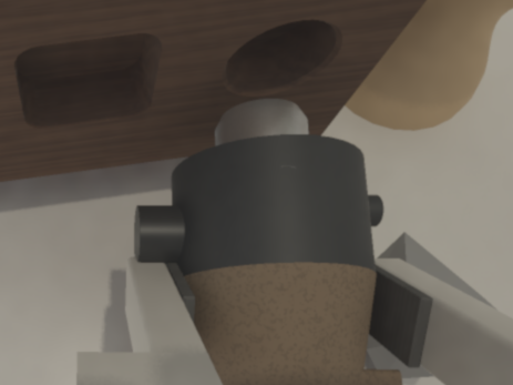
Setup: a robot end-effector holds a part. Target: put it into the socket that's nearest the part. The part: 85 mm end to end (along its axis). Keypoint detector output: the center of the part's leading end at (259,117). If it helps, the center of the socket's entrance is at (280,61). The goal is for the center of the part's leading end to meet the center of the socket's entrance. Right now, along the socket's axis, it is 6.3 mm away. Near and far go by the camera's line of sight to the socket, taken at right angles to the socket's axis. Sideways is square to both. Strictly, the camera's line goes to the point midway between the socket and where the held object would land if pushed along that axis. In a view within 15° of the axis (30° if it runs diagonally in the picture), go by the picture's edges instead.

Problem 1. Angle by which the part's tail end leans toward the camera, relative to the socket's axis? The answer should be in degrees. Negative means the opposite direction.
-1
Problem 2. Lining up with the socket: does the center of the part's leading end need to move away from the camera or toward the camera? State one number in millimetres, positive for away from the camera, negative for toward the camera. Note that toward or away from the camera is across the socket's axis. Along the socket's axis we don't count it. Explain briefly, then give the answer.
Tip at (259,117), socket at (280,61)
Gap along the axis ≈ 6.3 mm
Pushed straight in, it lands at (253,94)
Its miss has a component of 21.5 px away from the camera
Scale that way ≈ 2.2 px/mm
Offset = 21.5 / 2.2 = 9.8 mm
Answer: -9.8
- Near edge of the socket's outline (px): (273,30)
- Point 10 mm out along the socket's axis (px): (291,100)
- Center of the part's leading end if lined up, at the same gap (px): (287,85)
